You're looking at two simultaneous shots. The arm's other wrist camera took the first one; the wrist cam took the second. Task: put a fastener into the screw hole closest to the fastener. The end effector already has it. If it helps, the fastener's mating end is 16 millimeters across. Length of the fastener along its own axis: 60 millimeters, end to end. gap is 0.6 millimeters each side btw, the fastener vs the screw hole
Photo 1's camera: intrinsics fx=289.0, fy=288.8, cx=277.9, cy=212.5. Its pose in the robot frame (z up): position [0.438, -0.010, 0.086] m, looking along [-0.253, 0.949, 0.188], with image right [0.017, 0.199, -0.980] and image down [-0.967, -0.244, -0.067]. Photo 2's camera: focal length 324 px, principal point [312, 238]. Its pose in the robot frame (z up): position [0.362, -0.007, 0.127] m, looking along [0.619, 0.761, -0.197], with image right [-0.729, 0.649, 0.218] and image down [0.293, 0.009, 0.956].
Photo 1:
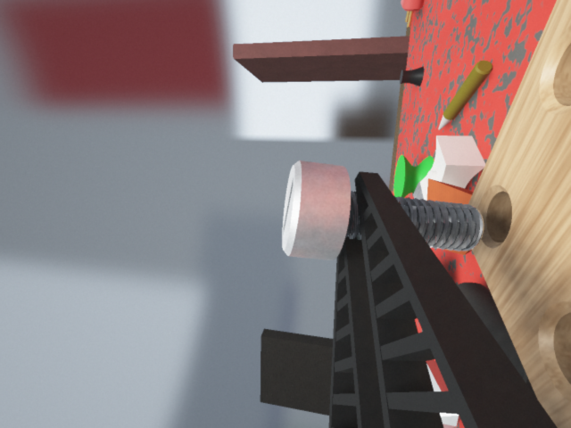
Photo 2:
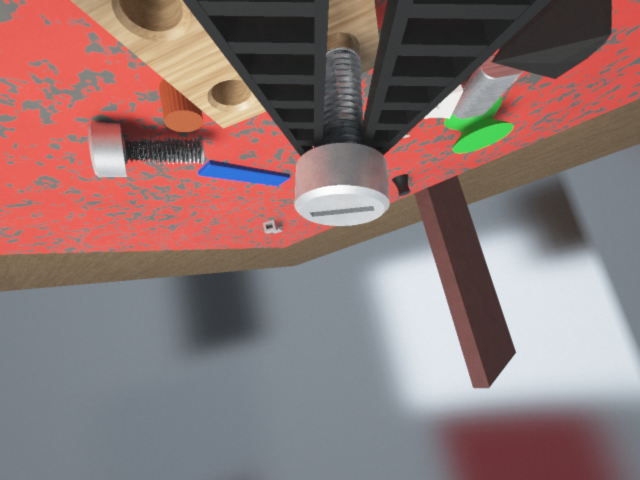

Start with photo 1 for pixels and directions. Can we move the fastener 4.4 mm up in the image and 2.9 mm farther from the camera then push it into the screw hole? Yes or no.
No. Swing the fastener's rear end 3° down in the image and 15° farther from the camera, pivoting on its tip. Then make that move, and push it straight in.
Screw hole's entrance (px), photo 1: [493, 216]
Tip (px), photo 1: [467, 228]
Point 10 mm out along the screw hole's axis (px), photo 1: [460, 214]
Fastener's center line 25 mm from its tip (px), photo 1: [394, 219]
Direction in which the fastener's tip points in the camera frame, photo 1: [0.99, 0.11, 0.06]
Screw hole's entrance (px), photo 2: [333, 54]
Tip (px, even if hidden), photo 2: [340, 63]
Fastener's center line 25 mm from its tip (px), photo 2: [340, 119]
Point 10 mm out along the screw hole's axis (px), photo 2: [339, 75]
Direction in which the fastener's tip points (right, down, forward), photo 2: [0.02, -0.95, 0.30]
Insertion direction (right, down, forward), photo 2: [-0.22, -0.96, 0.20]
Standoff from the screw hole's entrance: 8.9 mm
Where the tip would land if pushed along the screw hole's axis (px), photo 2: [334, 43]
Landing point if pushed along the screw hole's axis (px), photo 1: [496, 230]
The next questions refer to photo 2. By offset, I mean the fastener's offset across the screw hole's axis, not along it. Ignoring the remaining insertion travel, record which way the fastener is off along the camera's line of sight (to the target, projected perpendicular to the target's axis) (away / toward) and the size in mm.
Toward, 5.1 mm
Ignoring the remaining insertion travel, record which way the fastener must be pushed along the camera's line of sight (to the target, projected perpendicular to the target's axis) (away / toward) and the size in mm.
Away, 5.1 mm
